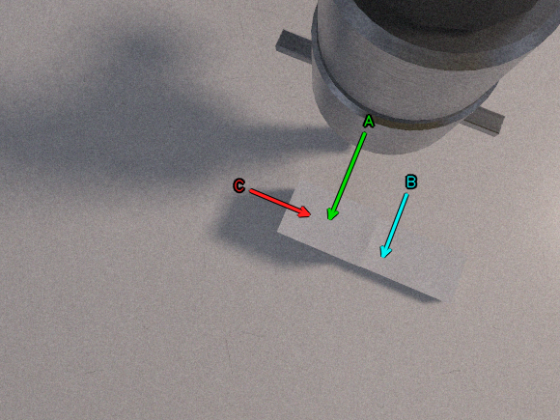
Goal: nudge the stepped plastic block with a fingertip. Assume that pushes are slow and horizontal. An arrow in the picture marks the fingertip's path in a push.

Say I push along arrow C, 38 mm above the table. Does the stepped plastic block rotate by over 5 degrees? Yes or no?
No

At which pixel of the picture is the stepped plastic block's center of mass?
[351, 234]

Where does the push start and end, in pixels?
From [250, 190] to [308, 214]
